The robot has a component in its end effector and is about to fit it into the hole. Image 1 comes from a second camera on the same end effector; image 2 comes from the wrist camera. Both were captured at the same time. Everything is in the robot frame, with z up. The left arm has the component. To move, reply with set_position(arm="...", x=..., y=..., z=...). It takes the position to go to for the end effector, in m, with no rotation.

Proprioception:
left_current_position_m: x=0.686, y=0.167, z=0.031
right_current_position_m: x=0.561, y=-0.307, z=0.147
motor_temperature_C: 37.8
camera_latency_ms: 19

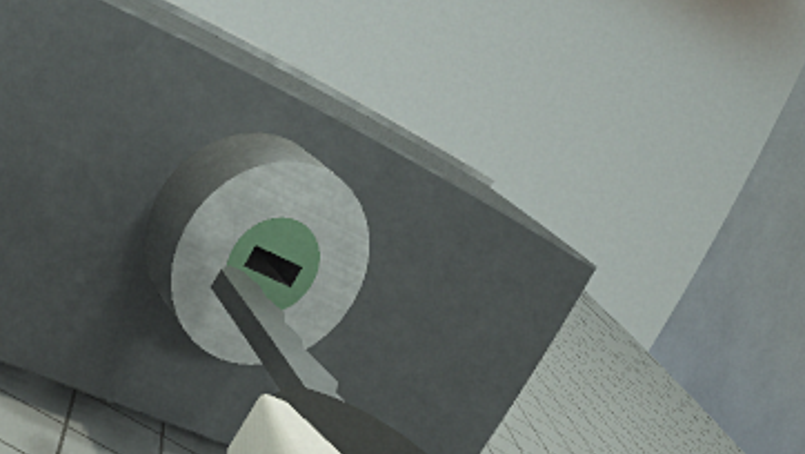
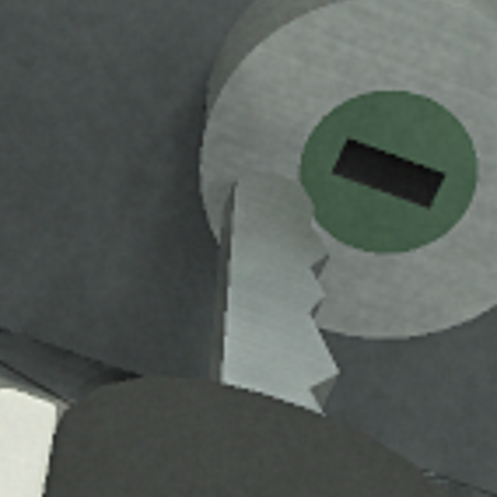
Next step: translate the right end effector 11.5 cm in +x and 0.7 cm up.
set_position(arm="right", x=0.676, y=-0.307, z=0.154)
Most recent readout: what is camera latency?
19 ms
